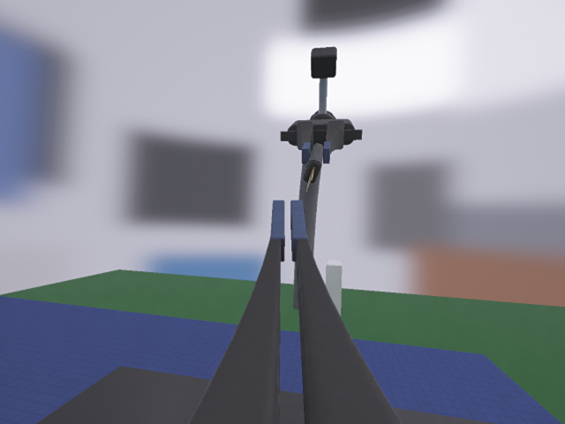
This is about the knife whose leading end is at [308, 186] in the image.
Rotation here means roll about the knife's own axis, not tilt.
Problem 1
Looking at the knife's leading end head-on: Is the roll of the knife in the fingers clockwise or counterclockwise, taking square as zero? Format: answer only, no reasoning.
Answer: Clockwise
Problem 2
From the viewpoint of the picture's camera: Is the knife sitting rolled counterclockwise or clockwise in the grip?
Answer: Clockwise
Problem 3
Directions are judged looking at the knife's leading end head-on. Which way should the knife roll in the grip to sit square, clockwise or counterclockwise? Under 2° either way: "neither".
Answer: Counterclockwise
